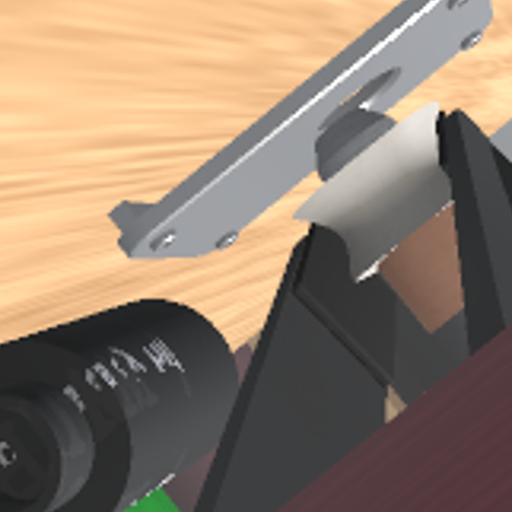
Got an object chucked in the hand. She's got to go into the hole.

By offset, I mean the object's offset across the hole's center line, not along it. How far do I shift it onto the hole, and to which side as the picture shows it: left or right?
5 mm to the right
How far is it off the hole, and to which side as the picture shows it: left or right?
5 mm to the left
